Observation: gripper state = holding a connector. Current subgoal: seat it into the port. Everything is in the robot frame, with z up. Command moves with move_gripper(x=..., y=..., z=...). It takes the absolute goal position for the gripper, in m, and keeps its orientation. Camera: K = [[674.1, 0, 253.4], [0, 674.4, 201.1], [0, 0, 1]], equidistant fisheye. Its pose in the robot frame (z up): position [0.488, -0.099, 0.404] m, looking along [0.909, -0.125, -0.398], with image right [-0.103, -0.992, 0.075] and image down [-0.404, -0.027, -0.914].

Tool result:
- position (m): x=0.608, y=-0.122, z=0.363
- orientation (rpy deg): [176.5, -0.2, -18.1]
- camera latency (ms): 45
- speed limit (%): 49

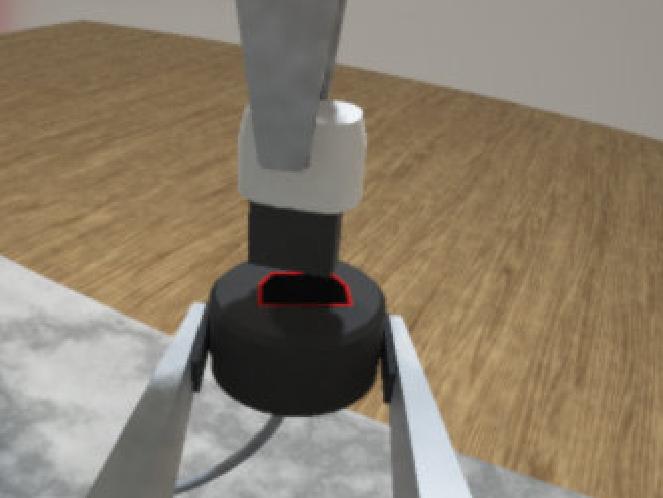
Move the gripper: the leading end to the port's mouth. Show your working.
Now at x=0.608, y=-0.122, z=0.363
Move by x=0.000, y=-0.002, z=-0.008
x: 0.608 + 0.000 = 0.608
y: -0.122 - 0.002 = -0.124
z: 0.363 - 0.008 = 0.355
Answer: move_gripper(x=0.608, y=-0.124, z=0.355)
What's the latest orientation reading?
[176.5, -0.2, -18.1]
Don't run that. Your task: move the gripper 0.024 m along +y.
move_gripper(x=0.608, y=-0.098, z=0.363)
